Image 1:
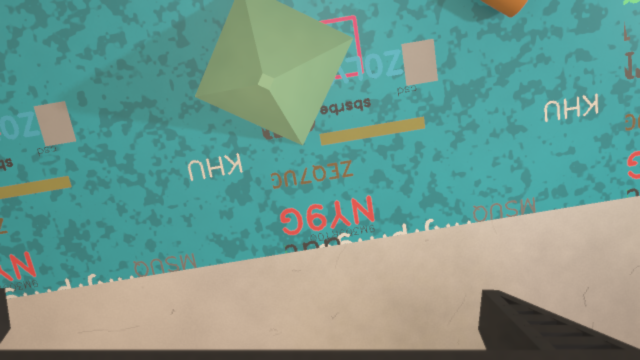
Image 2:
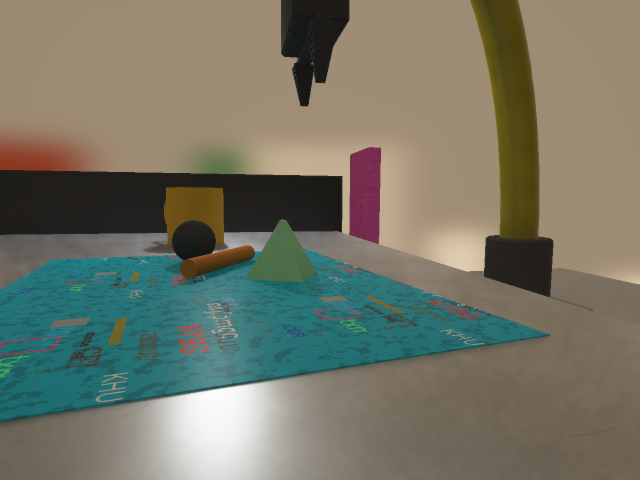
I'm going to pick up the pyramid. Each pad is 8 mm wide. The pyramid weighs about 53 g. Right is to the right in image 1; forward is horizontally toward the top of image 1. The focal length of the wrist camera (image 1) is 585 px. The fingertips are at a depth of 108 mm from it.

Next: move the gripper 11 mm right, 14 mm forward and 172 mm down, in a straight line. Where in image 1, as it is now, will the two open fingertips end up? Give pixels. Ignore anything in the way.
(210, 97) and (399, 99)

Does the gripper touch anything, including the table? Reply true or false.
true
